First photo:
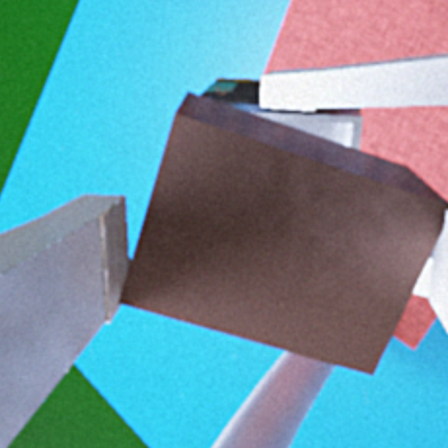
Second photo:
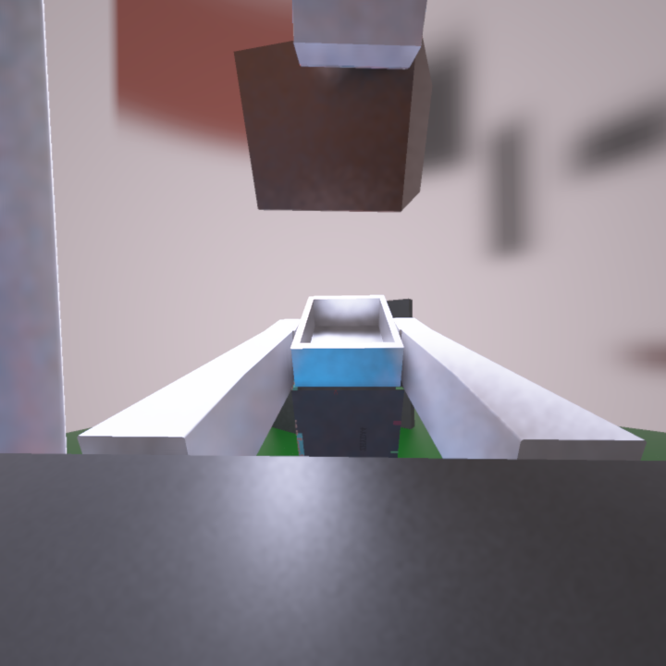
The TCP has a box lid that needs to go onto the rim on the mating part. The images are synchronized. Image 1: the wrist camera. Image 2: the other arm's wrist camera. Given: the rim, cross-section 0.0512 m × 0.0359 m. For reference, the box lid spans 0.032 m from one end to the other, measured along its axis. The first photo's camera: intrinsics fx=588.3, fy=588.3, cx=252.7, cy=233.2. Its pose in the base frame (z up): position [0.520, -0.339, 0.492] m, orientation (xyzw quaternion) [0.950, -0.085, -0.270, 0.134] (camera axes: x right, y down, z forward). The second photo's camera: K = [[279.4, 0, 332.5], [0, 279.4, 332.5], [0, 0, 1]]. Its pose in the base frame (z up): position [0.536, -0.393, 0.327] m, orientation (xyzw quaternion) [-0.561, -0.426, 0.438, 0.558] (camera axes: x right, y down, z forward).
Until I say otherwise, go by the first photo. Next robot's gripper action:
Swing the box lid's back end 5 deg to the left, pivoting on its leading end. Twist it 17 deg anticlockwise, as seen from its back end. Shift the box lid 3 mm toward the bottom of the picture. Then slide it straight on.
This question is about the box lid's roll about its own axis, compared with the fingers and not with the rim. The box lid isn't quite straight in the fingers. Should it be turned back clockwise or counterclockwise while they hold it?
It should be turned back counterclockwise, 19 degrees.
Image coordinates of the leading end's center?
(272, 205)
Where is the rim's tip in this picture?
(274, 171)
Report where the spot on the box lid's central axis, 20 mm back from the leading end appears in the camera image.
(278, 234)
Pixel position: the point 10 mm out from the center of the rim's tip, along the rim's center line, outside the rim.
(274, 180)
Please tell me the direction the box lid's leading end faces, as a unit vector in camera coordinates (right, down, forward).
[-0.03, -0.35, 0.94]
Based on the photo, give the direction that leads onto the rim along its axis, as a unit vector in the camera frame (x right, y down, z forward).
[0.05, -0.35, 0.93]
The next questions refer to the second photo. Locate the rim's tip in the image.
(346, 316)
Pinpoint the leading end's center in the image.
(352, 200)
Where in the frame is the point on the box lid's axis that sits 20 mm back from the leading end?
(353, 125)
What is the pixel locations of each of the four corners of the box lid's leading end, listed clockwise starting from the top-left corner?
(257, 210), (326, 193), (419, 192), (401, 212)
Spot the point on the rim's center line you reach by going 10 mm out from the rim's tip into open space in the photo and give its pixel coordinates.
(346, 292)
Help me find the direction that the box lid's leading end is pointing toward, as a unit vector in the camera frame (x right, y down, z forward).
[0.03, 0.86, 0.51]
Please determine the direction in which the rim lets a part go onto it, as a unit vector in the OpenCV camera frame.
[0.03, 0.90, 0.44]
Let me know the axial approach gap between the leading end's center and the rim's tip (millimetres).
42 mm
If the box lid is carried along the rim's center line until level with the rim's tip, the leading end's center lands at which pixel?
(352, 316)
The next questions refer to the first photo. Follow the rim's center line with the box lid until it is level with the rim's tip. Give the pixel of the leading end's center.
(275, 163)
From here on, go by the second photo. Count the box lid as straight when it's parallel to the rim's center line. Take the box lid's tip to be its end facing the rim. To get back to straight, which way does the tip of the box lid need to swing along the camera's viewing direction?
Toward the camera
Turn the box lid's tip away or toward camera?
toward
